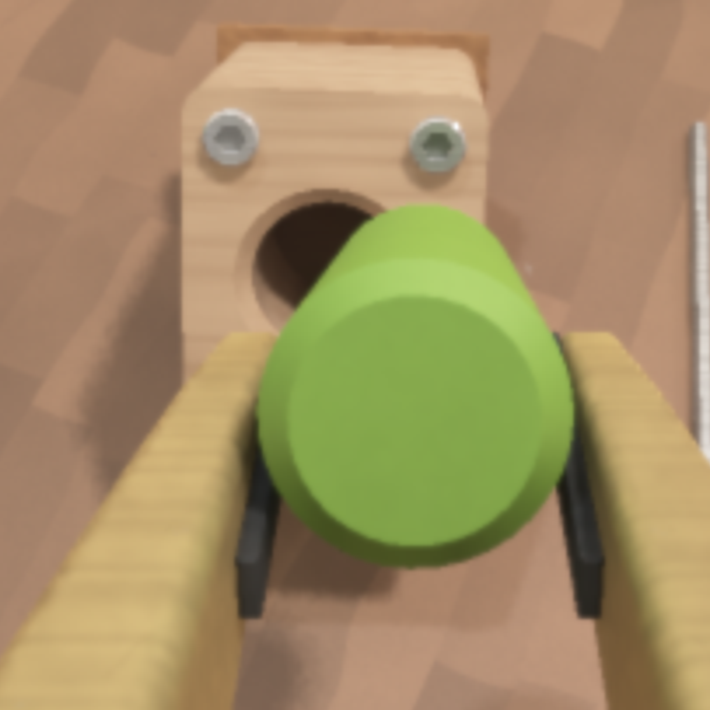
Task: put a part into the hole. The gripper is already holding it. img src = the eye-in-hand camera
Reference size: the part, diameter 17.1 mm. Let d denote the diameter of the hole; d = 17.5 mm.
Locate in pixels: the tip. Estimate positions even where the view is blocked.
[423, 295]
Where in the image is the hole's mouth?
[327, 281]
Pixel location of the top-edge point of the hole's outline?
[326, 205]
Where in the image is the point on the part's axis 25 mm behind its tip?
[421, 331]
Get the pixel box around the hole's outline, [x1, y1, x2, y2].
[250, 205, 405, 355]
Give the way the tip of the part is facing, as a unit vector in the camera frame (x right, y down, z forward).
[0.01, -0.10, 0.99]
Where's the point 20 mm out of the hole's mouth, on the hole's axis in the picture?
[316, 334]
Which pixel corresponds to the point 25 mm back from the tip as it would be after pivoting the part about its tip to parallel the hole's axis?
[424, 384]
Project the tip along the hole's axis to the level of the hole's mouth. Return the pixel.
[422, 222]
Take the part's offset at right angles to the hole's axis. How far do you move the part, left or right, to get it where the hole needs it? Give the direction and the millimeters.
10.7 mm left
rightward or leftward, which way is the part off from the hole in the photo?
rightward
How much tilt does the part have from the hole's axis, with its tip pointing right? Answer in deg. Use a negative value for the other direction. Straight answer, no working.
1
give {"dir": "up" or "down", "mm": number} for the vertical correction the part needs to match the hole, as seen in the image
{"dir": "down", "mm": 6.8}
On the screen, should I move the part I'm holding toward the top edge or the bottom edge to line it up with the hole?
bottom
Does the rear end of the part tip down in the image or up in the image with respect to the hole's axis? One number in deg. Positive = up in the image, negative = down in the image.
9
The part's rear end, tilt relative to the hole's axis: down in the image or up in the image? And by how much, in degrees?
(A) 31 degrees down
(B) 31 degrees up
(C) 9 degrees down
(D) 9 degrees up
D
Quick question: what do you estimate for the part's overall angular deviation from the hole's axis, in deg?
9
